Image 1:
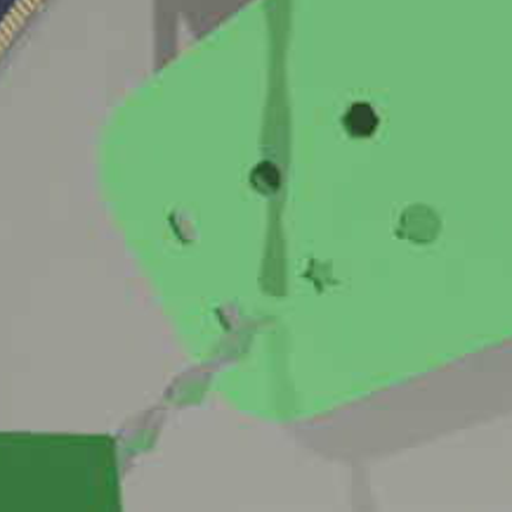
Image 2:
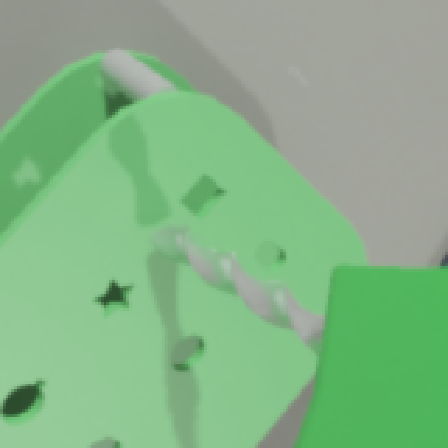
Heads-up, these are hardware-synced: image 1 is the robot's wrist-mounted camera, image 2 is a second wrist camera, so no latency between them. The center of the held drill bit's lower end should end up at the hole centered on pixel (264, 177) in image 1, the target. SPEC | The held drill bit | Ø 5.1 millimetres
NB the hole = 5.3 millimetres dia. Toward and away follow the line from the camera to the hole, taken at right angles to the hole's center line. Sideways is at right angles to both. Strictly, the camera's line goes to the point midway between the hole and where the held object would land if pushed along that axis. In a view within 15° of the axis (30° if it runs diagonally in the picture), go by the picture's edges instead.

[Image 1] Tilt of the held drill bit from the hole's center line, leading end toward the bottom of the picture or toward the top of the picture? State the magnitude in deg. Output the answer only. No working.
up, 6 deg
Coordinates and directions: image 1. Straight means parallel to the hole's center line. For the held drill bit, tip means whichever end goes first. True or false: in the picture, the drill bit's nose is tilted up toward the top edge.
True
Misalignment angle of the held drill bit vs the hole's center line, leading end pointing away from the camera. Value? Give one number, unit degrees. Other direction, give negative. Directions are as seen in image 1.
-6
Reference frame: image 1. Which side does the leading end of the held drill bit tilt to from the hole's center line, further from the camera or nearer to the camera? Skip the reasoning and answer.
nearer
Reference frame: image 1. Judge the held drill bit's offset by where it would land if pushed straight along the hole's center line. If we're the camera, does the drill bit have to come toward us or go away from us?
toward us
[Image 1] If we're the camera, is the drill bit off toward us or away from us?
away from us
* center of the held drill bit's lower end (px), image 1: [265, 318]
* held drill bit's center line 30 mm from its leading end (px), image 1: [161, 415]
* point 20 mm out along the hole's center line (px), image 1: [197, 210]
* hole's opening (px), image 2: [188, 353]
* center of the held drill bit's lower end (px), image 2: [166, 234]
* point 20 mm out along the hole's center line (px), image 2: [257, 424]
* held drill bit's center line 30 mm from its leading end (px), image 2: [279, 304]
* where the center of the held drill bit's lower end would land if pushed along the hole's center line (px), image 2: [158, 227]
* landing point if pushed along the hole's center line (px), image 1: [272, 314]
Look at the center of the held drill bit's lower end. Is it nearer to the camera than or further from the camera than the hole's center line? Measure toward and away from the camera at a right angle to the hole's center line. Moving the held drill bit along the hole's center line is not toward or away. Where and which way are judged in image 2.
nearer
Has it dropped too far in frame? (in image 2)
No
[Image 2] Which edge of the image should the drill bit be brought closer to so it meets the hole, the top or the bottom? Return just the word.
bottom
